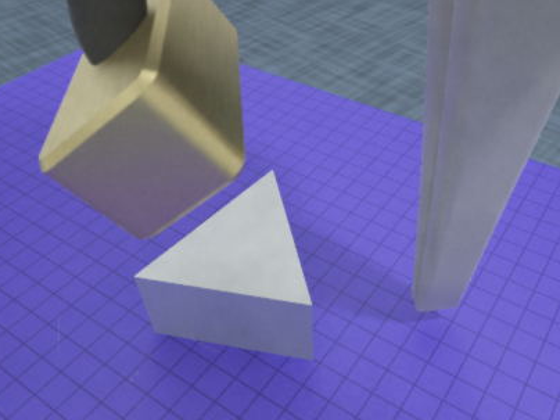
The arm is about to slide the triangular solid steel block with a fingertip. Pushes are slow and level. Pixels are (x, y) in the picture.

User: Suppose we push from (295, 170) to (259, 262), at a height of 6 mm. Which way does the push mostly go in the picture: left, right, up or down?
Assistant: down

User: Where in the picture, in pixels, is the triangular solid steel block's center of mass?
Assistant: (245, 273)

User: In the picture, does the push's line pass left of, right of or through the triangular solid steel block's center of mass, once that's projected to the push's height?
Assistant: Through it

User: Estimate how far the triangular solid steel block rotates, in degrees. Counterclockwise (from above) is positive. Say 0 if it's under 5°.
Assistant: 0
